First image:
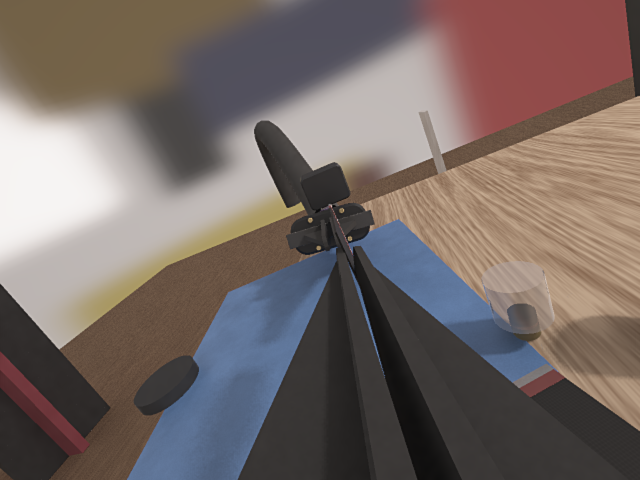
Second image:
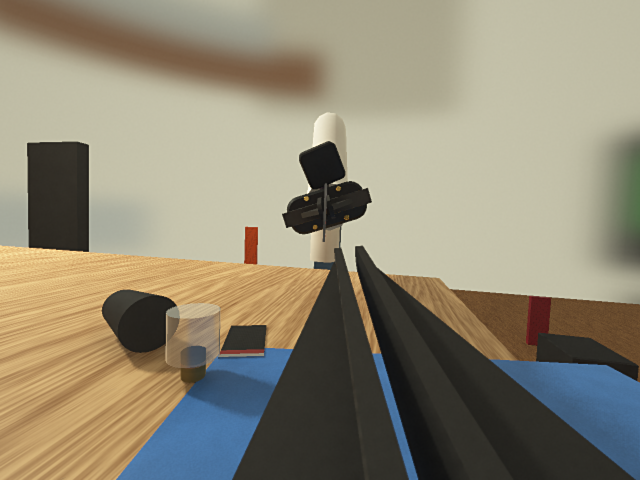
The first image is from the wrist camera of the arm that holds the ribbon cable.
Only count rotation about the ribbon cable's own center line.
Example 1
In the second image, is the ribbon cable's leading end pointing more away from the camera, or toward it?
toward
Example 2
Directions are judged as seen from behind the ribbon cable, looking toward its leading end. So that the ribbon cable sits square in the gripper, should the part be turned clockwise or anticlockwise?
clockwise
